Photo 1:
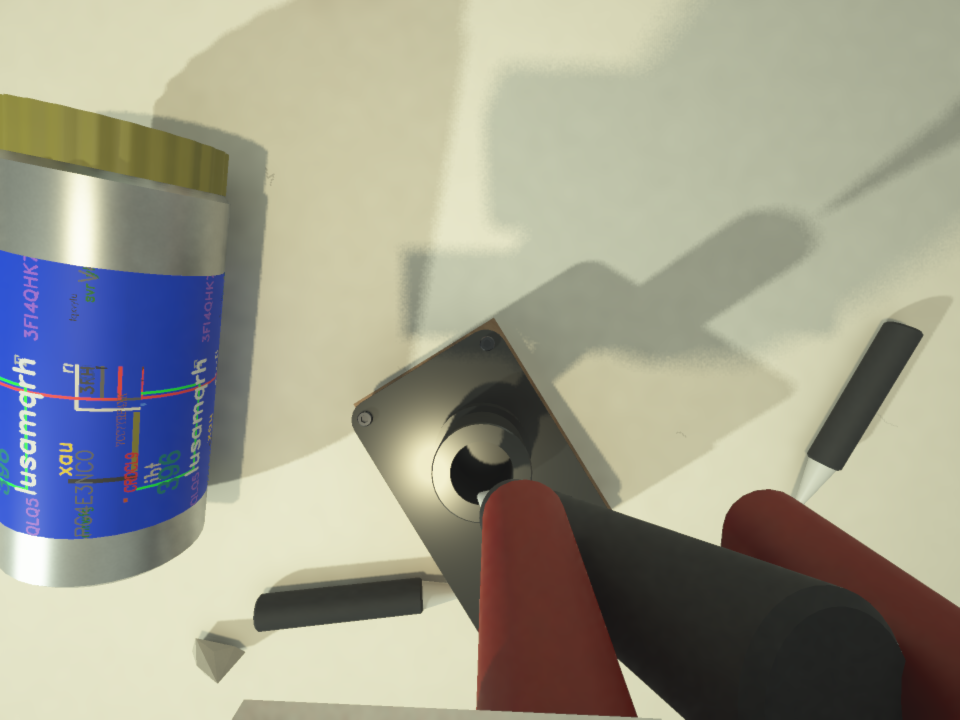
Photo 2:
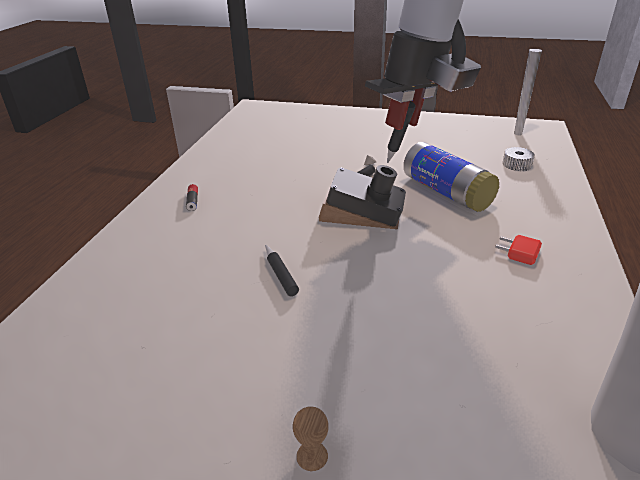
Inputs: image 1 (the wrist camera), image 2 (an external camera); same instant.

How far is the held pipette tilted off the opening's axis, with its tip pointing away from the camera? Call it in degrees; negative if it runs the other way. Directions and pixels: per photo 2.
17
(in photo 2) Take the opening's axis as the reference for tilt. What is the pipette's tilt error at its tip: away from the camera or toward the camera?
The tip is off by 17° away from the camera.
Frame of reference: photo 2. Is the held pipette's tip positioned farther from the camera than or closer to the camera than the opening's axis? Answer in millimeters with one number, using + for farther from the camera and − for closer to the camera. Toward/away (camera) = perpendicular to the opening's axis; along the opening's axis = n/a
1.4
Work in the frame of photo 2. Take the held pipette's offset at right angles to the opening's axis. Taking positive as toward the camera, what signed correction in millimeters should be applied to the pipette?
+1.4 mm
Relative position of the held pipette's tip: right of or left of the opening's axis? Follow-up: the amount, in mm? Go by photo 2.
Left, 2.9 mm
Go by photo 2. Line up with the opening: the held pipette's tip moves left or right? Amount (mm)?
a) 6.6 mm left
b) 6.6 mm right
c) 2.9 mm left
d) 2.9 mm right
d
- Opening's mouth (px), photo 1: [481, 473]
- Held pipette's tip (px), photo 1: [481, 496]
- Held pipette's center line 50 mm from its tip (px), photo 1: [568, 547]
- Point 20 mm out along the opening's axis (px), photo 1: [480, 495]
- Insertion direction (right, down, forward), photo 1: [0.01, -0.01, 1.00]
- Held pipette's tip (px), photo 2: [387, 162]
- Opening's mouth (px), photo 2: [386, 170]
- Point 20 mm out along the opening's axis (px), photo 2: [392, 156]
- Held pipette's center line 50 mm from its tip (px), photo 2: [399, 132]
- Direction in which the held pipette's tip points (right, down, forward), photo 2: [-0.16, 0.58, 0.80]
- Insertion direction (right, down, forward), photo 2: [-0.25, 0.77, 0.59]
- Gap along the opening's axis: 10.3 mm
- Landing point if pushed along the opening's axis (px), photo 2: [384, 169]
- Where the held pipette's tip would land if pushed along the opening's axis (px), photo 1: [482, 485]
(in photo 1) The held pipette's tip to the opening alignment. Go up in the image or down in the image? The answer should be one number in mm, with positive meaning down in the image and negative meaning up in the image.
-3.2
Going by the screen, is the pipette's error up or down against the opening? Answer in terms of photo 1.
The error is down on the screen.
